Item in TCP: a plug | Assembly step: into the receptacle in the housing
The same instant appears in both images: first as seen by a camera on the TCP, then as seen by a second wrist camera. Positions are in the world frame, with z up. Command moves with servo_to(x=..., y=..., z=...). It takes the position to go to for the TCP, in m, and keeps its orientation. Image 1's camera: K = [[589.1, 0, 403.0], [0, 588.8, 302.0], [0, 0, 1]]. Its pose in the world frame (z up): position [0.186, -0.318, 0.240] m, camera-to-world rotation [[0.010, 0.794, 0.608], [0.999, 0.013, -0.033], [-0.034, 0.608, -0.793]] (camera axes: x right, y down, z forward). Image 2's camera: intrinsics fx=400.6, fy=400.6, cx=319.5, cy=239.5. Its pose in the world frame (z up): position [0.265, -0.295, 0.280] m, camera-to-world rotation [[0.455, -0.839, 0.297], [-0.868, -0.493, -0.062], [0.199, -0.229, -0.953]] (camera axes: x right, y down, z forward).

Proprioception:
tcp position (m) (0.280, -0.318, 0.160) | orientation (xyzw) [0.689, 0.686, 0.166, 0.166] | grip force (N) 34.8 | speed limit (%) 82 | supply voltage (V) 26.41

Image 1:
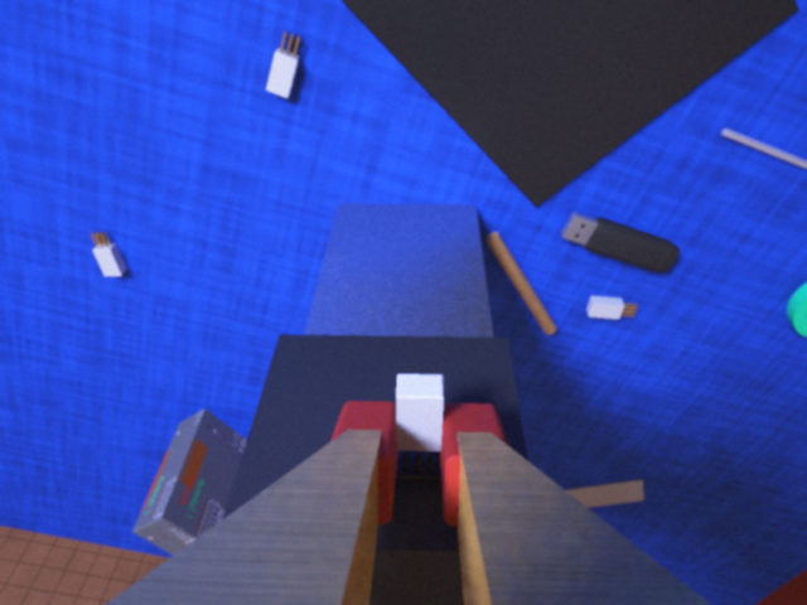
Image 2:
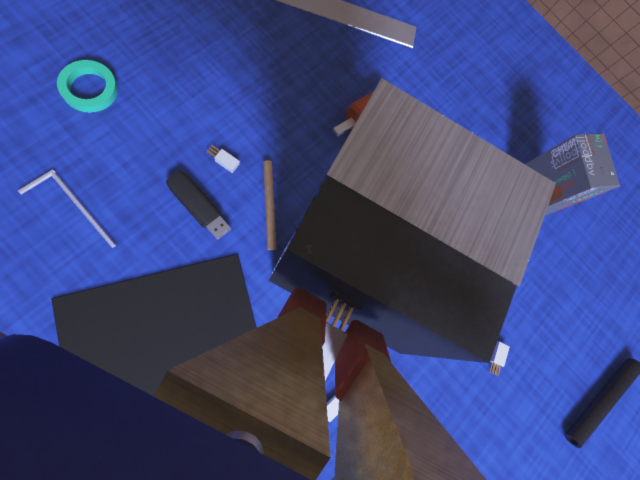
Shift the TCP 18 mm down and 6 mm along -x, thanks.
servo_to(x=0.274, y=-0.318, z=0.142)

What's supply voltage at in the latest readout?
26.41 V
